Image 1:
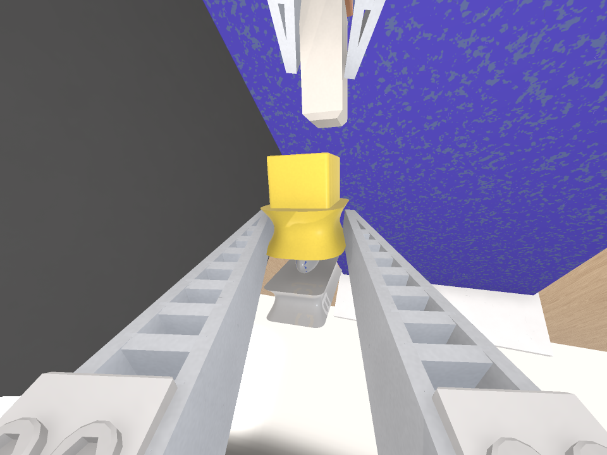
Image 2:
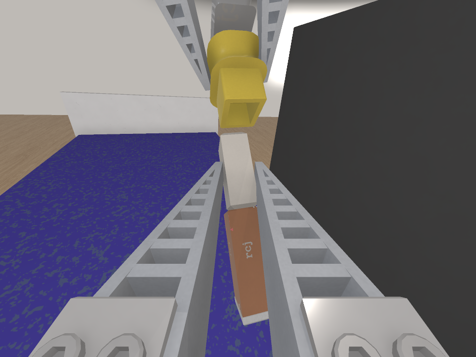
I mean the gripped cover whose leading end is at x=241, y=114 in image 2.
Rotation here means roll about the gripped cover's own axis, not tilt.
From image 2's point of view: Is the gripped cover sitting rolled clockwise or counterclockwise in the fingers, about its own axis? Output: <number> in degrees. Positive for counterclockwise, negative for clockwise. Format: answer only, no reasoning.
-14.8

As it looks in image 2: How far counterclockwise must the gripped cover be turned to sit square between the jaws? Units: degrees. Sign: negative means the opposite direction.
14.8

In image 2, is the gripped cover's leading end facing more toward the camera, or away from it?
Toward

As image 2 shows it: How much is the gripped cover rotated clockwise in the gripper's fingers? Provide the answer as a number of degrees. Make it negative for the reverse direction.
14.8
